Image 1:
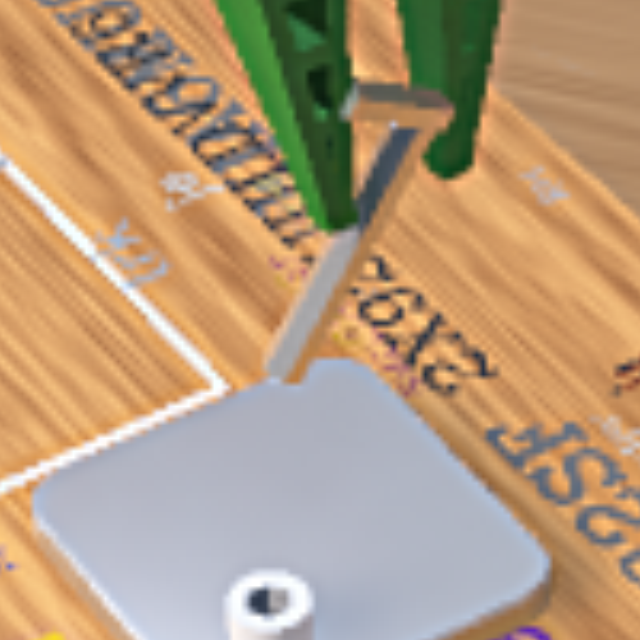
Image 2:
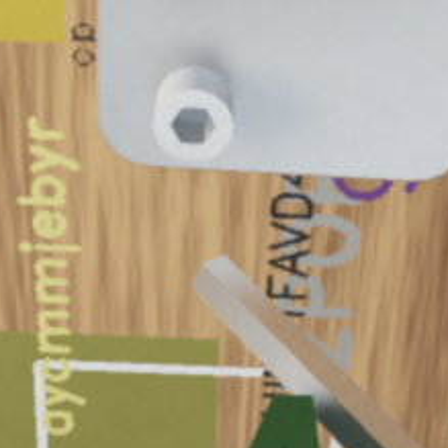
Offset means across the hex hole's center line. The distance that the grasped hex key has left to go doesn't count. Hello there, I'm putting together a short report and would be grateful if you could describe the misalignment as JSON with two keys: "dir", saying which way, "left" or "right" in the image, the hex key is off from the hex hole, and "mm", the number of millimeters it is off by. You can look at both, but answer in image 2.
{"dir": "right", "mm": 4.2}
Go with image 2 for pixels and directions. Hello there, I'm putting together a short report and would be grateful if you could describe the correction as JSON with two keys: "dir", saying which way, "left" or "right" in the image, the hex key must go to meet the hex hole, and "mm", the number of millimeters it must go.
{"dir": "left", "mm": 4.2}
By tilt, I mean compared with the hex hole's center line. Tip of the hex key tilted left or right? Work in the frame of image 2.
Left
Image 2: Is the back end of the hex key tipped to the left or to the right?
right
